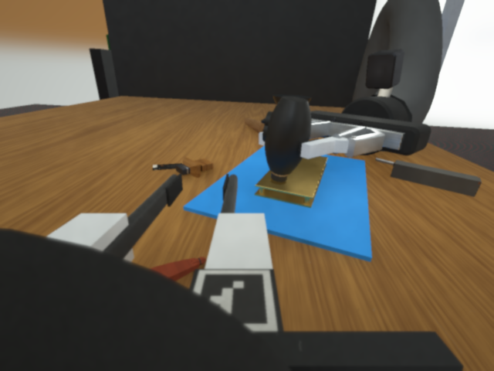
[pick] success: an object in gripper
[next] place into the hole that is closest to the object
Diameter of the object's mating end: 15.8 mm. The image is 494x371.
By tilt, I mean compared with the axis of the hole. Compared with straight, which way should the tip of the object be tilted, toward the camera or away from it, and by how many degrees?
Toward the camera, 4°

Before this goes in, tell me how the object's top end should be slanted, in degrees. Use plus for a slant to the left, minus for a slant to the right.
+5°

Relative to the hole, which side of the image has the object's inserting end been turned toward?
Left
